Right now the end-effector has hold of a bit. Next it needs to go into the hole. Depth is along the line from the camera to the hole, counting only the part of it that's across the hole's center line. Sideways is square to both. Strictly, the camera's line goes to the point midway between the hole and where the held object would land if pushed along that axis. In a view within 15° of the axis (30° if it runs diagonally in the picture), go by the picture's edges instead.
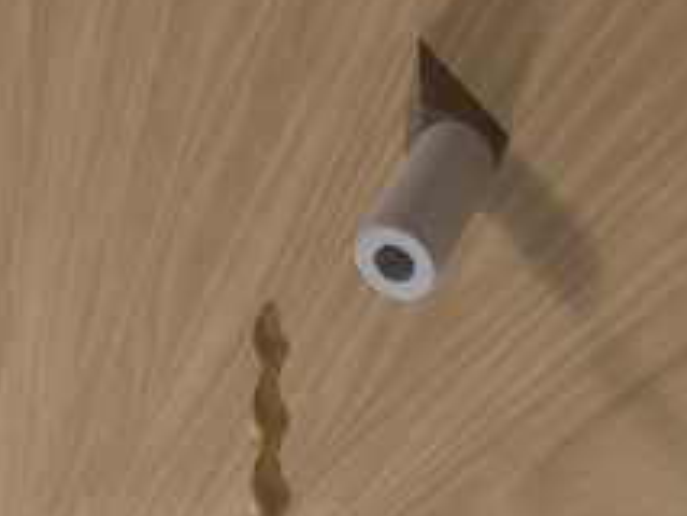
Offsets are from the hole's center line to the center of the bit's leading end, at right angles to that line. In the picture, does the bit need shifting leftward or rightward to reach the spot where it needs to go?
It needs shifting rightward.
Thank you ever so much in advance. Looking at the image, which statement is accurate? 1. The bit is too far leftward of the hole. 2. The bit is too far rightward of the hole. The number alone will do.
1
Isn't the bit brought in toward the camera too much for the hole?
No
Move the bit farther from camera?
No
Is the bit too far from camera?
Yes
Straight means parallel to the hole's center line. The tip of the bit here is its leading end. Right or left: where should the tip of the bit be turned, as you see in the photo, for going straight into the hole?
right
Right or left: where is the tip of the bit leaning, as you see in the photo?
left
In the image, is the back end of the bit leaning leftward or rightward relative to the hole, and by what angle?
Rightward, 21.2°
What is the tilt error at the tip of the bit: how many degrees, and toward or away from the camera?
14.8° away from the camera
